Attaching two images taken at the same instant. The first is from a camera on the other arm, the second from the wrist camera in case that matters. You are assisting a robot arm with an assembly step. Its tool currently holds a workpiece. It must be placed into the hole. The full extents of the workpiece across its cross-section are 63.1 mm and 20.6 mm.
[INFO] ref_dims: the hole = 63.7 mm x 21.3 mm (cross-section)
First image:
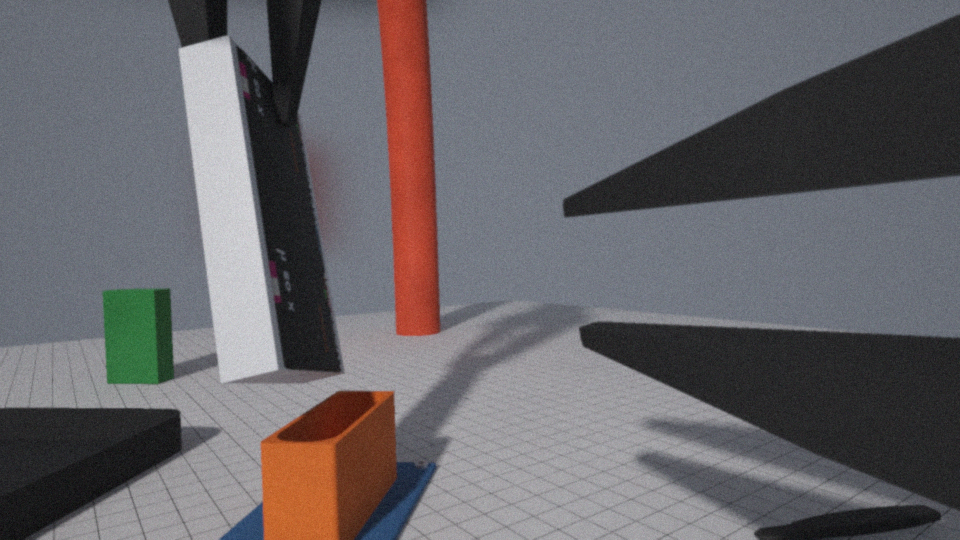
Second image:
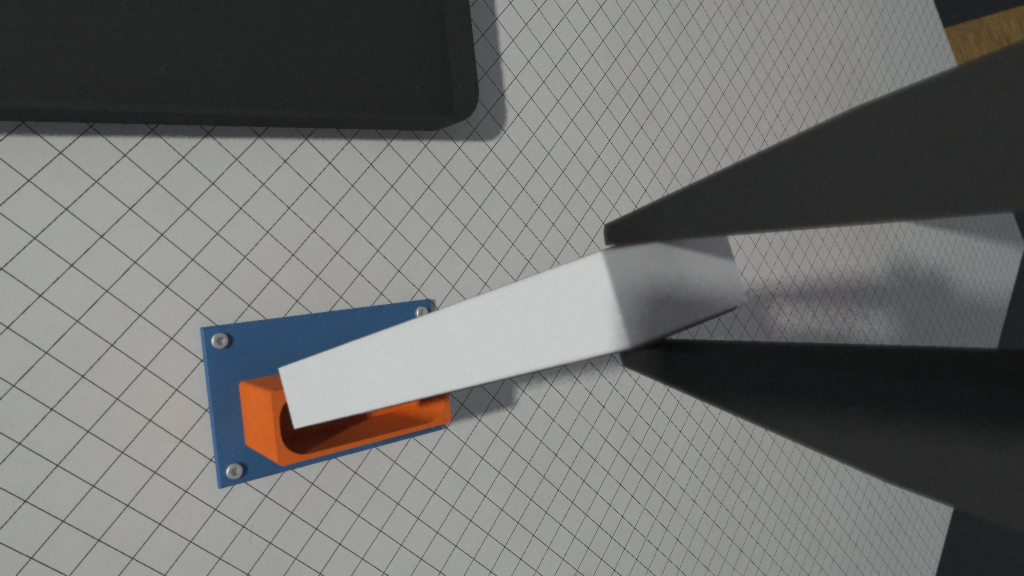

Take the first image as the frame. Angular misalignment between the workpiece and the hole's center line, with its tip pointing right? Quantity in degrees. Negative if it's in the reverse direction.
+7

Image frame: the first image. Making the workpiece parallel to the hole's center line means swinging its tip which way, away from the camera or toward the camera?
away

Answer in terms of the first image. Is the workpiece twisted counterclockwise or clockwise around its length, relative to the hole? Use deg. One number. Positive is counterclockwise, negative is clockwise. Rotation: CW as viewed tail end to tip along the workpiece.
+3

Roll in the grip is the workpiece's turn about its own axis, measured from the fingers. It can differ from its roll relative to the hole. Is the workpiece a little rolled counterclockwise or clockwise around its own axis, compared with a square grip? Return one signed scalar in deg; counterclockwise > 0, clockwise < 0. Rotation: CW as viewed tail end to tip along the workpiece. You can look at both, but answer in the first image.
-3
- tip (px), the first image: [292, 377]
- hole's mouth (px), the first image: [336, 413]
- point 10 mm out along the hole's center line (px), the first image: [335, 386]
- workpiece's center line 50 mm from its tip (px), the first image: [272, 246]
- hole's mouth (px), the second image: [368, 408]
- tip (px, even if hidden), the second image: [369, 375]
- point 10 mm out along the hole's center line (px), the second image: [381, 412]
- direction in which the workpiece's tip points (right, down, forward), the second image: [-0.73, 0.26, 0.63]
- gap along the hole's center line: 14.2 mm
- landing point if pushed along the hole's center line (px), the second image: [351, 371]
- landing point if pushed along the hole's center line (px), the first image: [293, 416]

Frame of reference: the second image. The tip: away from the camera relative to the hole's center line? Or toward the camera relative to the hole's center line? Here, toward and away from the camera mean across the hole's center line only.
toward
